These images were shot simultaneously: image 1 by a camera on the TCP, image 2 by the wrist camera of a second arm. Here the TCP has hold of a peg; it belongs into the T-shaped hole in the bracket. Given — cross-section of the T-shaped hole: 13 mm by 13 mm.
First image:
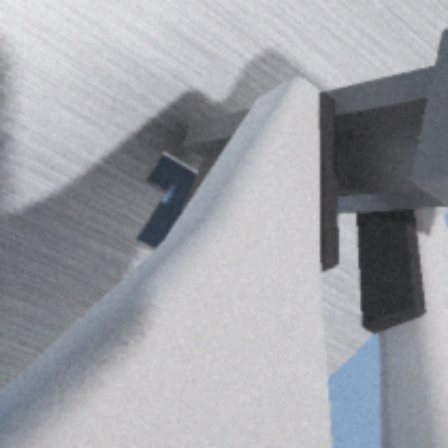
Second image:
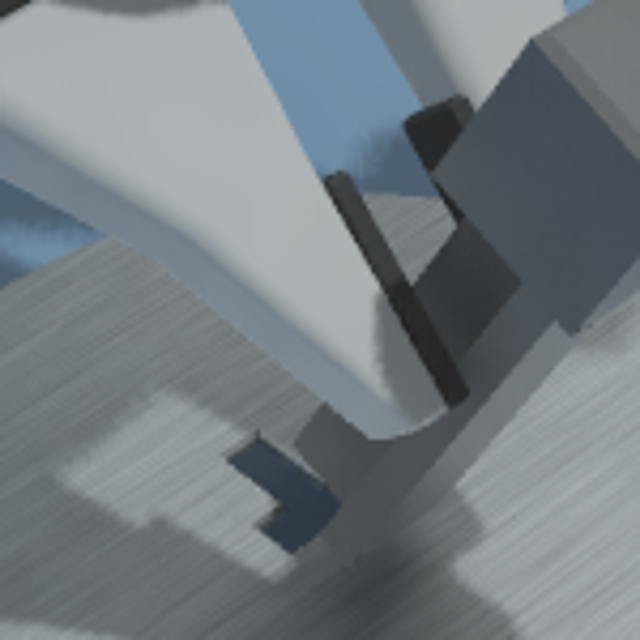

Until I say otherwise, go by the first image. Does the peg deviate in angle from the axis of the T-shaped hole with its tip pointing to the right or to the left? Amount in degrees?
13° left

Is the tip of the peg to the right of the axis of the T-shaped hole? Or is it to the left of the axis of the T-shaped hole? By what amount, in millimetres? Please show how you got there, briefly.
Tip at (206, 178), T-shaped hole at (173, 209)
Gap along the axis ≈ 4.2 mm
Pushed straight in, it lands at (195, 170)
Its miss has a component of 23.7 px to the right
Scale that way ≈ 6.08 px/mm
Offset = 23.7 / 6.08 = 3.9 mm
Answer: 3.9 mm right

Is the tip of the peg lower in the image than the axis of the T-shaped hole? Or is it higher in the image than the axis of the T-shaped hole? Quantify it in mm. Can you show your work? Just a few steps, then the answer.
Tip at (206, 178), T-shaped hole at (173, 209)
Gap along the axis ≈ 4.2 mm
Pushed straight in, it lands at (195, 170)
Its miss has a component of 34.5 px toward the top of the picture
Scale that way ≈ 6.1 px/mm
Offset = 34.5 / 6.1 = 5.7 mm
Answer: 5.7 mm higher

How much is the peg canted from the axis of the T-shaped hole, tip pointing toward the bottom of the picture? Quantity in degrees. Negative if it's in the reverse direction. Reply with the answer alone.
19
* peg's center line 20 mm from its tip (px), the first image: (291, 166)
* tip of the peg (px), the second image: (348, 487)
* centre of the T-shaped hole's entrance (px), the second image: (290, 480)
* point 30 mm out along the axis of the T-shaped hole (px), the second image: (311, 245)
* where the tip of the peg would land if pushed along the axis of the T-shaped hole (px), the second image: (345, 518)

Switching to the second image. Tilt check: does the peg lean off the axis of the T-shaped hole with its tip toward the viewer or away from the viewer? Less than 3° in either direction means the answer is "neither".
away

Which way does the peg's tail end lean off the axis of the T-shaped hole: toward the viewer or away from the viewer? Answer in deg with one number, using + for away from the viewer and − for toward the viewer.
-14
